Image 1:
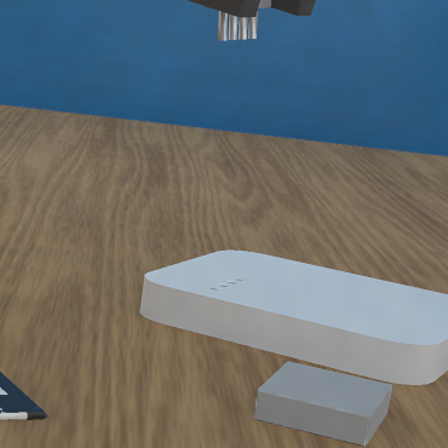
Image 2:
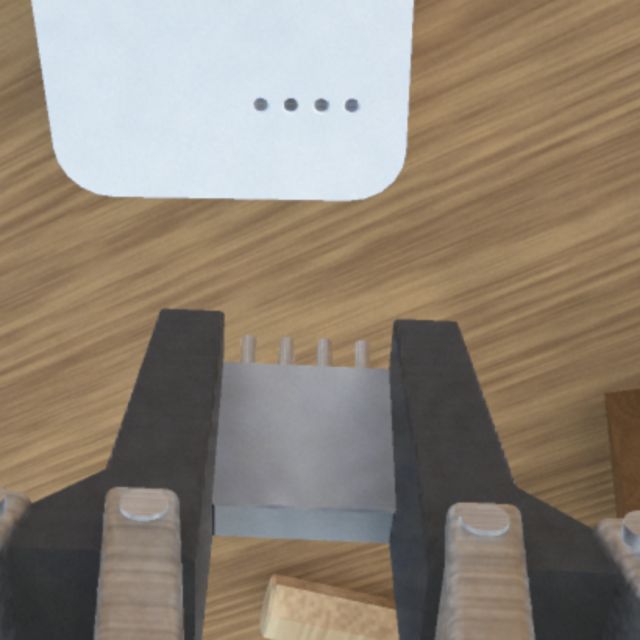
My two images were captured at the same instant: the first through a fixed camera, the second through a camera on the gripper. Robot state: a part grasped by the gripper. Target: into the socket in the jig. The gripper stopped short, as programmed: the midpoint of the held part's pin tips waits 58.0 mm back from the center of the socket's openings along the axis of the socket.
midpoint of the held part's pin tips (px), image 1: [237, 39]
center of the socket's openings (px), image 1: [227, 283]
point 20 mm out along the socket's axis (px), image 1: [239, 203]
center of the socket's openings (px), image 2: [305, 105]
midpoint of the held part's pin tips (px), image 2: [305, 342]
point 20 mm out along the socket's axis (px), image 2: [298, 165]
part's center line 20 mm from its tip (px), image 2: [303, 453]
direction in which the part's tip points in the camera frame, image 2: [0.03, -0.72, 0.70]
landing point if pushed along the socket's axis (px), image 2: [324, 136]
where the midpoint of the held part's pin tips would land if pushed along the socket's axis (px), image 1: [201, 280]
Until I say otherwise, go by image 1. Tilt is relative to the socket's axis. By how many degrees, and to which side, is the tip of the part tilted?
6.4° to the right
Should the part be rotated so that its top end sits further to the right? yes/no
yes
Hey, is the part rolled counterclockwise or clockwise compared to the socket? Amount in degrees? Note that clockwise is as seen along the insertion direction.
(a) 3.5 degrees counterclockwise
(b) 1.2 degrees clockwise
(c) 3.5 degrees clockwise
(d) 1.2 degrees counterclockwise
c
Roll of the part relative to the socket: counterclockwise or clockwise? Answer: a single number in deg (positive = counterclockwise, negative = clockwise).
-3.5
